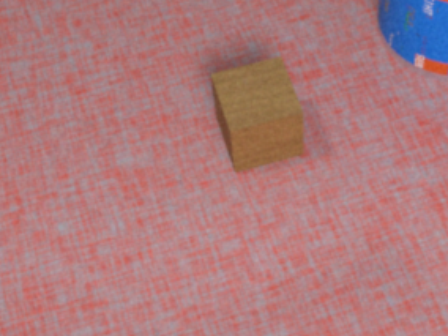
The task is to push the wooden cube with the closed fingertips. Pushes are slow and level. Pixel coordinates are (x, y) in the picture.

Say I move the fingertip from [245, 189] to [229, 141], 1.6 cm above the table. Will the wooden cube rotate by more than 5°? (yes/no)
yes
